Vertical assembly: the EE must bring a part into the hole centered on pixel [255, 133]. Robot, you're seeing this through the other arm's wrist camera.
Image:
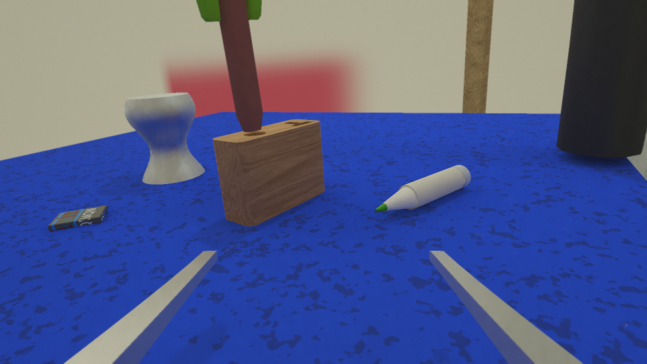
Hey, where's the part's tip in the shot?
(252, 129)
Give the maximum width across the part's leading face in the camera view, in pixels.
18 px
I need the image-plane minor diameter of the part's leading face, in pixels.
3 px
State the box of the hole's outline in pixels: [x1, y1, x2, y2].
[243, 131, 266, 135]
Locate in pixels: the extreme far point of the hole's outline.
(254, 131)
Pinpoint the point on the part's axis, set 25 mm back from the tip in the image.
(243, 76)
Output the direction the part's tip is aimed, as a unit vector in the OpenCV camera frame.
[0.10, 0.94, 0.34]
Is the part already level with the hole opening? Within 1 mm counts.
No
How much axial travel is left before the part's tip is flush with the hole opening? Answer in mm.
17.6 mm
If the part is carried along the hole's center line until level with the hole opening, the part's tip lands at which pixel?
(256, 165)
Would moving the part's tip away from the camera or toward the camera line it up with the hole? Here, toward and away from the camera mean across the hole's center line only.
Away
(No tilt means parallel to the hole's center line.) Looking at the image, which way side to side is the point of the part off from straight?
Right
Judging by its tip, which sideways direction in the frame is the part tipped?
Right
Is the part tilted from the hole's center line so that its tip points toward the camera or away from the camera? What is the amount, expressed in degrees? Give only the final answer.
Away, 1°
